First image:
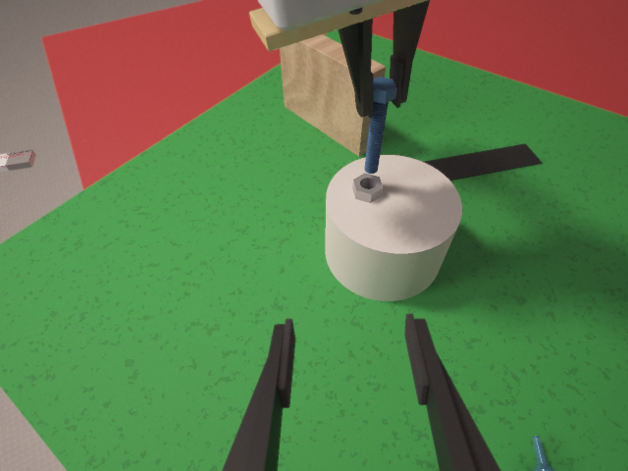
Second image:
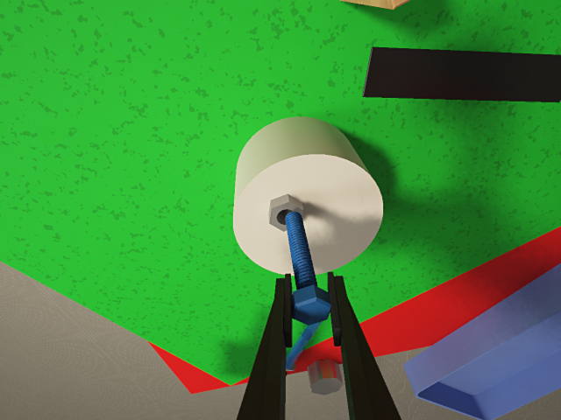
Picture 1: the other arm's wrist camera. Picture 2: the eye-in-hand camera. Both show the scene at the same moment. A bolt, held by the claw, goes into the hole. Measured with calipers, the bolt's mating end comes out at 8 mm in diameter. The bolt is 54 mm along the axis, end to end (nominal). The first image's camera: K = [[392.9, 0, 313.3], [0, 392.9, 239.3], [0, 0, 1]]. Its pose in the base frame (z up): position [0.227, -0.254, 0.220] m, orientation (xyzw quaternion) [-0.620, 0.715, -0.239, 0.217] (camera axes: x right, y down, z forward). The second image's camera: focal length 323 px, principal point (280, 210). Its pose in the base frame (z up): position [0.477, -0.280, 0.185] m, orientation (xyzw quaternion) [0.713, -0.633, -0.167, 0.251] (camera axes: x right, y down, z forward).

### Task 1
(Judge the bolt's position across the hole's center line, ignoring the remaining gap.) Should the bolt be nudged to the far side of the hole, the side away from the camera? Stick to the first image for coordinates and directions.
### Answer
No
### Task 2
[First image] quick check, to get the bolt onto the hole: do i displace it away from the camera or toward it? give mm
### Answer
toward the camera, 4.9 mm
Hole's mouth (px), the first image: (368, 183)
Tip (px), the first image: (371, 169)
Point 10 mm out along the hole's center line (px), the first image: (369, 170)
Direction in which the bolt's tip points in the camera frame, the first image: [0.01, 0.61, 0.79]
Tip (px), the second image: (293, 217)
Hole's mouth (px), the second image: (286, 217)
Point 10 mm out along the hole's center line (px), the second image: (288, 229)
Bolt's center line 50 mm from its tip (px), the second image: (310, 305)
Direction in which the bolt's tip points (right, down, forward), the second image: [-0.08, -0.57, 0.82]
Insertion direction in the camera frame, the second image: [-0.08, -0.57, 0.82]
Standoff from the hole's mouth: 0.64 cm
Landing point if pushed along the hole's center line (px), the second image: (292, 210)
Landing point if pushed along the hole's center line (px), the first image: (369, 177)
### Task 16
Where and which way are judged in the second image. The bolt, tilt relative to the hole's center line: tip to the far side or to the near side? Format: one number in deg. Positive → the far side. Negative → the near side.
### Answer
0
